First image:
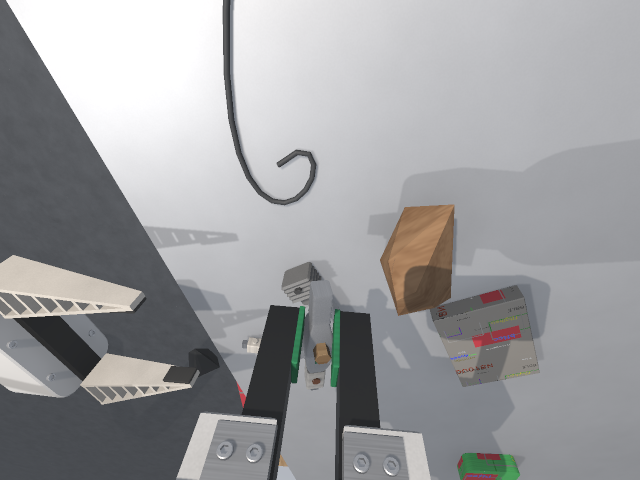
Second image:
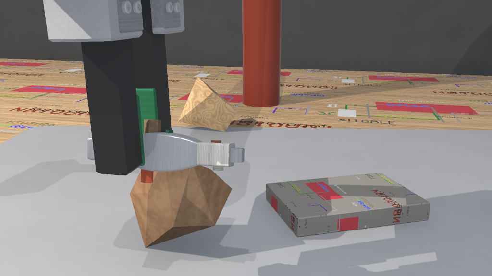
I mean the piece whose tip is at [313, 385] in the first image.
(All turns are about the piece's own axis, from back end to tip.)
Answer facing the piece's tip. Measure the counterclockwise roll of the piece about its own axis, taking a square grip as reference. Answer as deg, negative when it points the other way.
-14
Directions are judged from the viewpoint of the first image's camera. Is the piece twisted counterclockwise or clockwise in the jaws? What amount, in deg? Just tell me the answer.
14 deg counterclockwise
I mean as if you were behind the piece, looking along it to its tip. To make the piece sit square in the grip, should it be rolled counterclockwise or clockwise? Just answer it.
clockwise
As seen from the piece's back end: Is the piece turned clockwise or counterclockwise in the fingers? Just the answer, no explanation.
counterclockwise
